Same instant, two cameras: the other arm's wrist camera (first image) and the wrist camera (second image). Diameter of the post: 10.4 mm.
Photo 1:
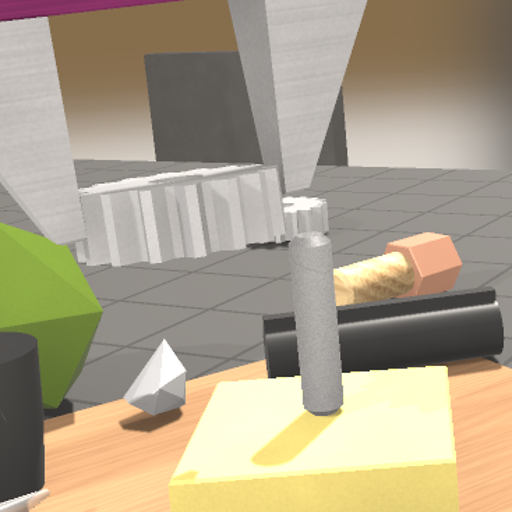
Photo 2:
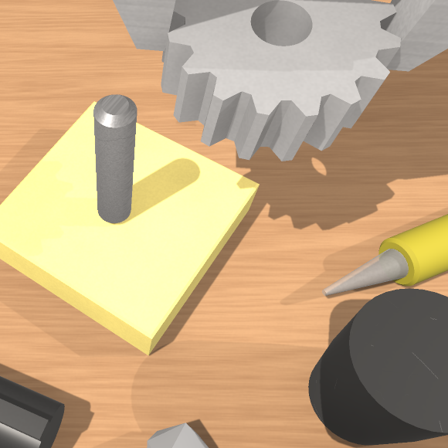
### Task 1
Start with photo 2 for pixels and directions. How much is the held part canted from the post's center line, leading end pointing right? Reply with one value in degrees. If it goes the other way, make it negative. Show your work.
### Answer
Leading end at (261, 75)
10 mm back along its center line: (274, 41)
If it were straight, that would be at (273, 38)
The difference has a component of 1.0 px right
At about 4.96 px/mm, that's 1.0 / 4.96 = 0.2 mm
Its tail end leans asin(0.2 / 10) = 1° that way, so its leading end points left
So: -1
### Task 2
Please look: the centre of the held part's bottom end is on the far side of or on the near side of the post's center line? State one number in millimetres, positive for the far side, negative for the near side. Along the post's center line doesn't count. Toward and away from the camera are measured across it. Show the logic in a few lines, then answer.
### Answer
Photo 2: leading end at (261, 75), post at (115, 104)
Photo 1: leading end at (185, 244), post at (308, 234)
Let g be the gap along the axis, d the offset away from photo 2's camera, and s the offset to the right in photo 2
s ≈ 31.7 mm
In photo 2 it looks 5.9 mm out along the axis: 0.69 g + 0.71 d - 0.13 s = 5.9
In photo 1 it looks 0.3 mm out along the axis: 0.98 g - 0.2 d - 0.06 s = 0.3
Solving: g = 4.3 mm, d = 10.0 mm
So: 10.0
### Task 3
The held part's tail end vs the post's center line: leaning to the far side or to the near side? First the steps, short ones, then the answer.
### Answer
Leading end at (261, 75)
10 mm back along its center line: (274, 41)
If it were straight, that would be at (273, 38)
The difference has a component of 2.9 px to the near side
At about 3.37 px/mm, that's 2.9 / 3.37 = 0.9 mm
Its tail end leans asin(0.9 / 10) = 5° that way, so its leading end points to the far side
So: near side
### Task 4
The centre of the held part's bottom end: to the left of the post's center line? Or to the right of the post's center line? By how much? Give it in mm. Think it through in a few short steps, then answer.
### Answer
Leading end at (261, 75), post at (115, 104)
Gap along the axis ≈ 4.4 mm
Pushed straight on, it lands at (256, 90)
Its miss has a component of 137.2 px right
Scale that way ≈ 4.33 px/mm
Offset = 137.2 / 4.33 = 31.7 mm
So: right, 31.7 mm
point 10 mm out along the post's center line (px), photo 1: (305, 195)
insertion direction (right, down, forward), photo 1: [0.05, 0.98, 0.21]
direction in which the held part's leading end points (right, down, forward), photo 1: [0.11, 0.98, 0.14]
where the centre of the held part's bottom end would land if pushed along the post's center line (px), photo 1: (187, 263)
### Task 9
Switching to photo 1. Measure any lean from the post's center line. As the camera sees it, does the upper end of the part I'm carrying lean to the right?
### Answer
No
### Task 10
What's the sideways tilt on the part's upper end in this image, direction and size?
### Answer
Left, 2°
